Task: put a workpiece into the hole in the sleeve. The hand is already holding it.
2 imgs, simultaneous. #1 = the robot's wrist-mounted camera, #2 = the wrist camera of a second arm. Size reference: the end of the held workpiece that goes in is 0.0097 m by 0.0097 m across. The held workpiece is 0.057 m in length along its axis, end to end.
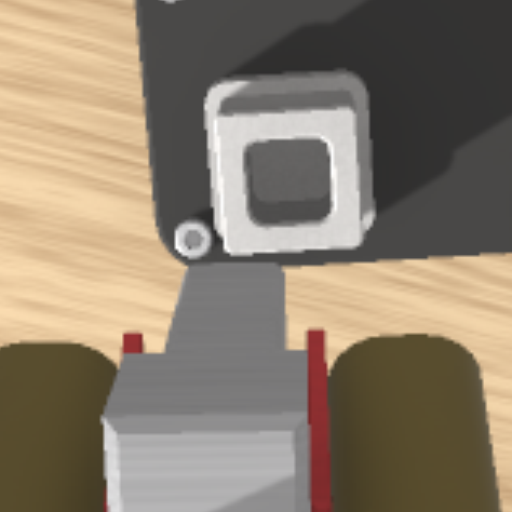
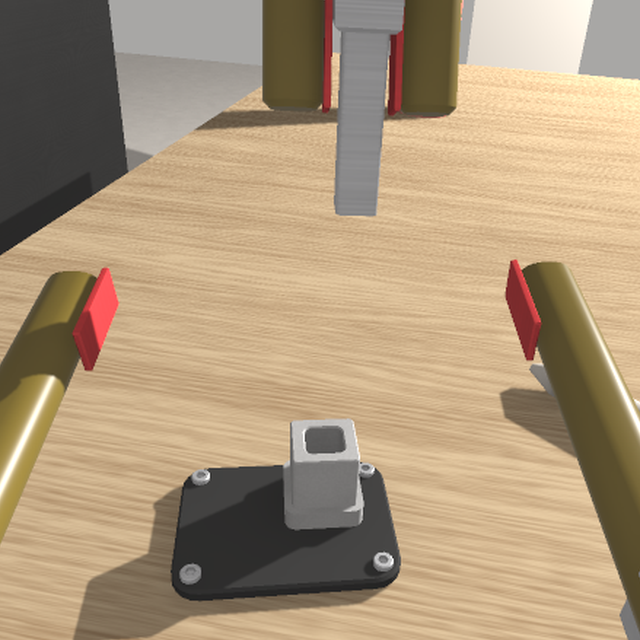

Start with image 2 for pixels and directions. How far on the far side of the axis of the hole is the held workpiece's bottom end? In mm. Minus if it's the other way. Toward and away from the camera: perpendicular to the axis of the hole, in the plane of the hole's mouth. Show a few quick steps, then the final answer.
Tip at x=354, y=208, hole at x=324, y=439
Gap along the axis ≈ 70.0 mm
Pushed straight in, it lands at x=341, y=437
Its miss has a component of 2.6 px away from the camera
Scale that way ≈ 2.27 px/mm
Offset = 2.6 / 2.27 = 1.1 mm
So: +1.1
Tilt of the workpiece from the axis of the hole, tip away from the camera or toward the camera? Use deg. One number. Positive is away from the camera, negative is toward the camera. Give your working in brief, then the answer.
Tip at x=354, y=208
30 mm back along its center line: x=362, y=76
If it were straight, that would be at x=362, y=76
The difference has a component of 0.0 px away from the camera
At about 0.89 px/mm, that's 0.0 / 0.89 = 0.0 mm
Its rear end leans asin(0.0 / 30) = 0° that way
So: 0
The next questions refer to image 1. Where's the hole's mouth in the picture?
x=289, y=181
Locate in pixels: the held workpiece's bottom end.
x=235, y=312
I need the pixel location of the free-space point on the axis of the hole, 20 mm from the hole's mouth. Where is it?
x=289, y=208
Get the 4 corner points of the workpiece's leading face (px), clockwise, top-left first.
x=183, y=263, x=284, y=261, x=287, y=360, x=187, y=362
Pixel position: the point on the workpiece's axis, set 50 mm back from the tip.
x=213, y=479
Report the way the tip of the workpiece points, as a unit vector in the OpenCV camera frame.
[-0.03, -0.32, 0.95]
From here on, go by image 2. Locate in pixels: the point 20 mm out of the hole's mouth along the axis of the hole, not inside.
x=326, y=382
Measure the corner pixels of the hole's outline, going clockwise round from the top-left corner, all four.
x=303, y=427, x=341, y=426, x=345, y=451, x=306, y=453
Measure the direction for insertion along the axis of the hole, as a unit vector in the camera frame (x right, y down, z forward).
[-0.06, 0.87, 0.50]
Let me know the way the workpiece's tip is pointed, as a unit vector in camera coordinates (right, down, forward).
[-0.06, 0.87, 0.50]
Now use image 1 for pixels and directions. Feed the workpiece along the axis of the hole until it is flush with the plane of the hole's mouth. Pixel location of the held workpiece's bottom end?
x=251, y=187
